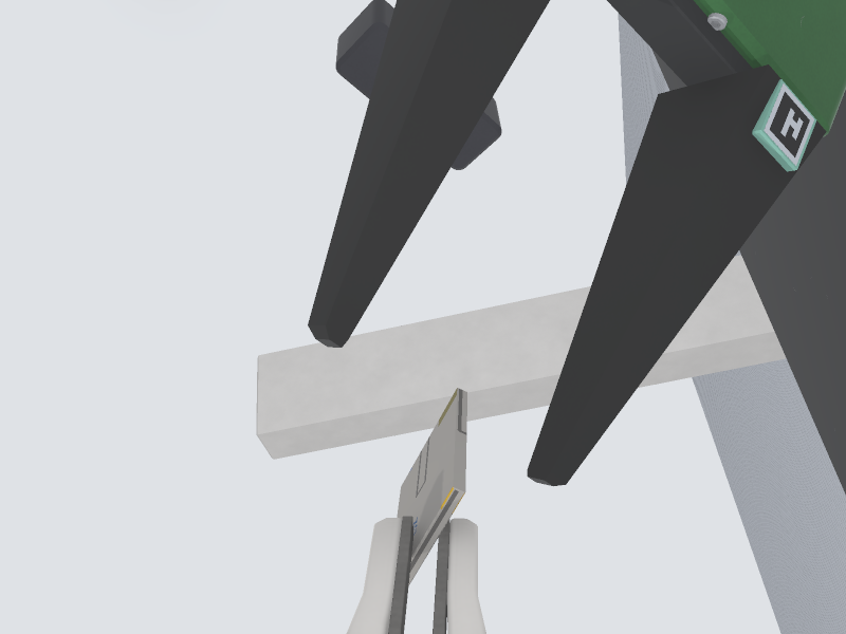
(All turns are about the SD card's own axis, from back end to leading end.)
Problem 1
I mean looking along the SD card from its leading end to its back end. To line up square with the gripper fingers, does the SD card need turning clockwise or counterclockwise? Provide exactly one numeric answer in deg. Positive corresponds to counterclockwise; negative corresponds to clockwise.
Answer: -27.2

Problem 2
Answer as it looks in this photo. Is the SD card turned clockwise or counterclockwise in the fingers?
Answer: clockwise

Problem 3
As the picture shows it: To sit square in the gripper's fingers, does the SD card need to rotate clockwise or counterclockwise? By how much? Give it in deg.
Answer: 27.2 deg counterclockwise
